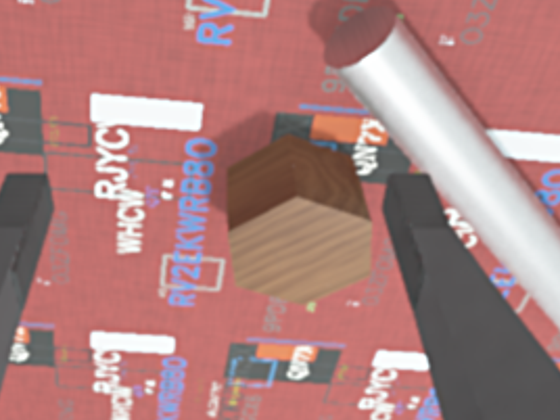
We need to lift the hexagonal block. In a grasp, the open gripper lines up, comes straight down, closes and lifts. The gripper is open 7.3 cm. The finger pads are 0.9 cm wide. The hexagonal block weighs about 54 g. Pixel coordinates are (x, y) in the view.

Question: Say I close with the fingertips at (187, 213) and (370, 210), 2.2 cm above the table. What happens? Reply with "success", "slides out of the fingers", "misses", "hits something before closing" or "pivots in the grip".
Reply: success
